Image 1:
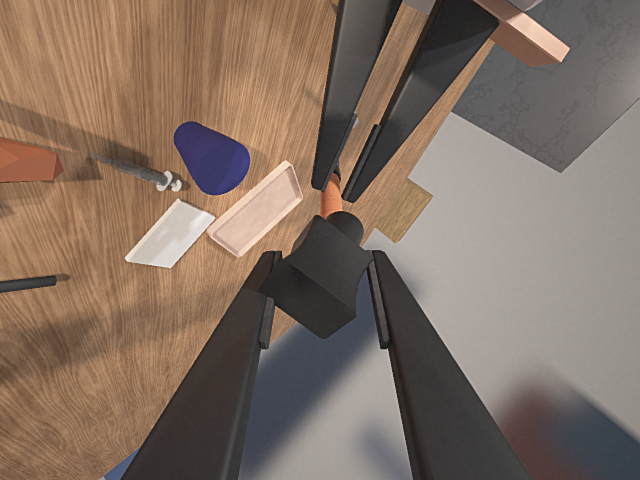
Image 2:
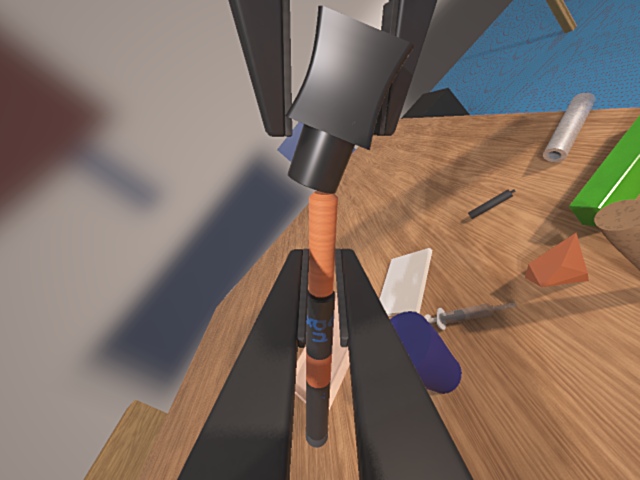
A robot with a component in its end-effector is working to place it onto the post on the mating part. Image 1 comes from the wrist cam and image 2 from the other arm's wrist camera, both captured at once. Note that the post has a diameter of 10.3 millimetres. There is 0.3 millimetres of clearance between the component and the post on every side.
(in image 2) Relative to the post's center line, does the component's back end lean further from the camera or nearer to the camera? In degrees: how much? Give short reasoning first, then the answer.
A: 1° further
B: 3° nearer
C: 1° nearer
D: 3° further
If it were straight, the component would be seen about 77° from end-on
It's seen about 80° from end-on
Its back end leans 80 - 77 = 3° further from the camera, so its leading end points nearer to the camera
Answer: D
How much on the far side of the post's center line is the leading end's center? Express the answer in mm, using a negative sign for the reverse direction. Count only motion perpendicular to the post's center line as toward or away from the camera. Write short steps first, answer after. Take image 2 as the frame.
Image 2: leading end at (311,183), post at (323,192)
Image 1: leading end at (343,229), post at (331,225)
Let g be the gap along the axis, d the offset away from image 2's camera, and s the offset to the right in image 2
s ≈ -4.2 mm
In image 2 it looks 2.8 mm out along the axis: 0.97 g + 0.25 d + 0.01 s = 2.8
In image 1 it looks 2.0 mm out along the axis: 0.59 g + 0.71 d - 0.38 s = 2.0
Solving: g = 3.5 mm, d = -2.4 mm
Answer: -2.4
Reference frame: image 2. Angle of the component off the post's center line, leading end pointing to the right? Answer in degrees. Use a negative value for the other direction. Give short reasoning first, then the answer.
Leading end at (311,183)
30 mm back along its center line: (345,90)
If it were straight, that would be at (312,82)
The difference has a component of 33.6 px to the right
At about 3.35 px/mm, that's 33.6 / 3.35 = 10.0 mm
Its back end leans asin(10.0 / 30) = 19° that way, so its leading end points to the left
Answer: -19
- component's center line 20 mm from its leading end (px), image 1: (329,256)
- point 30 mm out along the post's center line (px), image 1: (334,276)
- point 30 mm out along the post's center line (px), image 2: (326,96)
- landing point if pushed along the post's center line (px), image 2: (311,193)
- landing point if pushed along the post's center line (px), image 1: (343,224)
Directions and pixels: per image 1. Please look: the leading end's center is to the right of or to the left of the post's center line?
right
